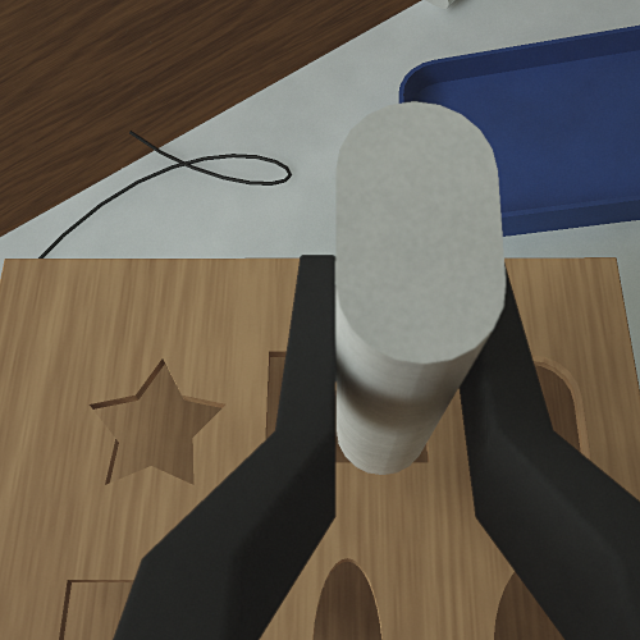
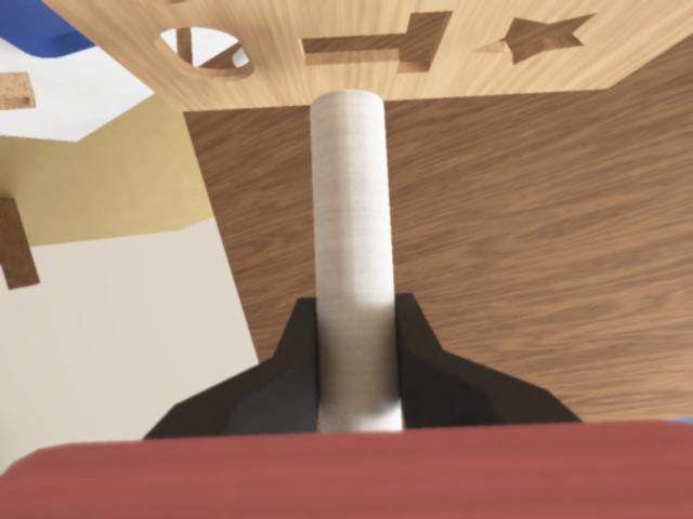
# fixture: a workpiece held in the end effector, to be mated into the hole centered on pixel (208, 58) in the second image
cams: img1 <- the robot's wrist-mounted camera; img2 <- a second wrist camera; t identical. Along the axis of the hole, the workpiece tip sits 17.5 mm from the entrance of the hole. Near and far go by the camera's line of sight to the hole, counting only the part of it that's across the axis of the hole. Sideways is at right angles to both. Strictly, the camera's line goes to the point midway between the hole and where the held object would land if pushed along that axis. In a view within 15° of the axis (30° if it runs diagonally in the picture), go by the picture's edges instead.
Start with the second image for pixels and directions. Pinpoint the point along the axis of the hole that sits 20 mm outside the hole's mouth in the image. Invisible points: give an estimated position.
(212, 135)

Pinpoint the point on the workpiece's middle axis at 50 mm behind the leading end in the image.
(355, 311)

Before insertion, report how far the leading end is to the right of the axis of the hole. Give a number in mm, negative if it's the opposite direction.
35.0

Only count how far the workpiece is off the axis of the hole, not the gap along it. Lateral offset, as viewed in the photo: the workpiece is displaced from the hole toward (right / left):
Right

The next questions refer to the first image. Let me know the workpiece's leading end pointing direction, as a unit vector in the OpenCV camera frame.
[0.00, 0.35, 0.94]

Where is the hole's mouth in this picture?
(538, 425)

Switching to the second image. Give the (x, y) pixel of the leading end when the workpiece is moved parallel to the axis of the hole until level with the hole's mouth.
(343, 50)

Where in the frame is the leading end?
(347, 118)

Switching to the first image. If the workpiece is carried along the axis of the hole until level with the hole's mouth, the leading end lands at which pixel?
(377, 425)

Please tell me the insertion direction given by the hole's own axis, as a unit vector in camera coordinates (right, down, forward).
[0.00, 0.49, 0.87]

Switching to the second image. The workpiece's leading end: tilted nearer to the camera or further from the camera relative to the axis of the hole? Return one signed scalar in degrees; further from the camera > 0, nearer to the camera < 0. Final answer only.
8.4

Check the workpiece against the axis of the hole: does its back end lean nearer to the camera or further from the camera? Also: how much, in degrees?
nearer, 8.4 degrees

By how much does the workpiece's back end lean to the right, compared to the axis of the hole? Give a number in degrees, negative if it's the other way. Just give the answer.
-1.4

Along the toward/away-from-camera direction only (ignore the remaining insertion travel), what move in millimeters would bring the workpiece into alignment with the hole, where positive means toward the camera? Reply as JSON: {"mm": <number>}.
{"mm": -4.9}

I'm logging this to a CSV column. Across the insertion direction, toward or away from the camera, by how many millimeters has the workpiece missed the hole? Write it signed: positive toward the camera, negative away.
4.9

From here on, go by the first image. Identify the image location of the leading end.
(380, 397)
